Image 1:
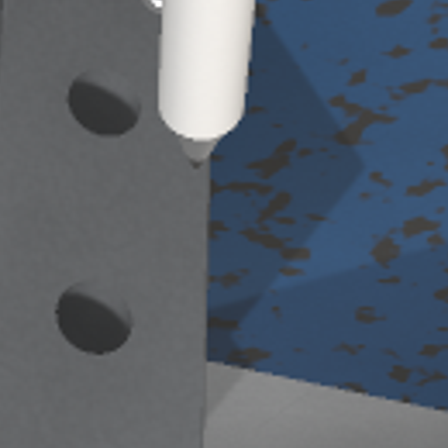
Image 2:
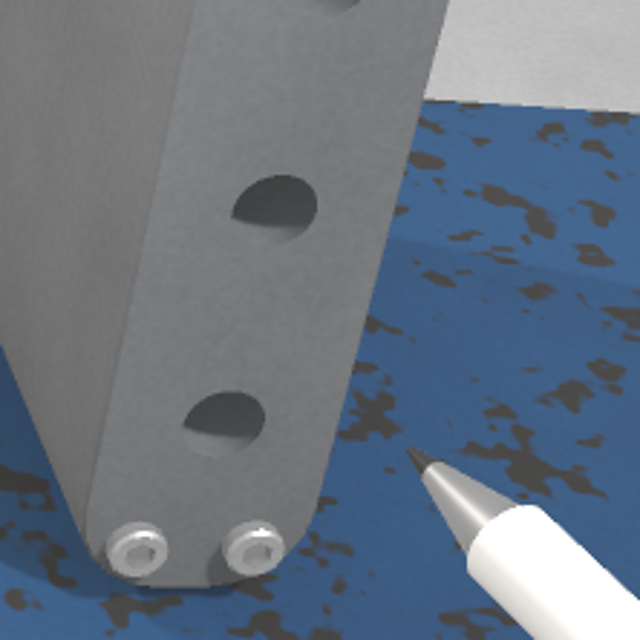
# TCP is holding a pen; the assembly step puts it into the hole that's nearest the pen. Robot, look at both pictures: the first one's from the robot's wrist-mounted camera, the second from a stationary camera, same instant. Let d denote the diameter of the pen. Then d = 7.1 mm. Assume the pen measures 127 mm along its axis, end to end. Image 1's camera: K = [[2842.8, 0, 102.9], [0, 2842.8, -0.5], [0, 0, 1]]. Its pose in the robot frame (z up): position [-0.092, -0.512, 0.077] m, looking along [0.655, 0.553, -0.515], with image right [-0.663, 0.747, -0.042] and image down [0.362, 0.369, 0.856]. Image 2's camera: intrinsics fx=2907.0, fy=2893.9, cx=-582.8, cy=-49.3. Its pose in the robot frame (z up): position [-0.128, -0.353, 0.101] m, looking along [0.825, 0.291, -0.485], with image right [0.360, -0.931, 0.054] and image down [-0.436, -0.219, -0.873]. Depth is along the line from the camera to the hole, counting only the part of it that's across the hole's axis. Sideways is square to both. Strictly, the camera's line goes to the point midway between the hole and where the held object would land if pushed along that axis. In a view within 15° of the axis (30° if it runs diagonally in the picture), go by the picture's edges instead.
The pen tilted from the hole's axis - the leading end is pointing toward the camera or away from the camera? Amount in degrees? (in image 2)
toward, 9 degrees
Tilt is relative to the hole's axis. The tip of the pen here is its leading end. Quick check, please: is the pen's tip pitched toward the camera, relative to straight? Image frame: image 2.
Yes
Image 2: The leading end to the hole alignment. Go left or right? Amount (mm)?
right, 0.4 mm
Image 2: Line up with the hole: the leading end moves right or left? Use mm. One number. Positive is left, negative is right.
-0.4
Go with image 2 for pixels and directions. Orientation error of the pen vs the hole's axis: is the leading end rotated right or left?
left
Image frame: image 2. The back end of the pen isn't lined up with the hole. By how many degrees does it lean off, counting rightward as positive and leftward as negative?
+13°
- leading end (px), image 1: (196, 165)
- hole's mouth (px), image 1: (94, 317)
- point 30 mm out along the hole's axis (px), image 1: (190, 178)
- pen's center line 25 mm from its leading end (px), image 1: (207, 17)
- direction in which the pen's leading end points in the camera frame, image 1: [-0.01, 0.51, 0.86]
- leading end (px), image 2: (410, 450)
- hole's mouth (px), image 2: (274, 211)
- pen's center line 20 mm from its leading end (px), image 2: (586, 620)
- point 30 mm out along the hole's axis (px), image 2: (405, 432)
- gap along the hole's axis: 31.5 mm
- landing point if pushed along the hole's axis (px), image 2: (272, 216)
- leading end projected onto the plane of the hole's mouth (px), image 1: (94, 311)
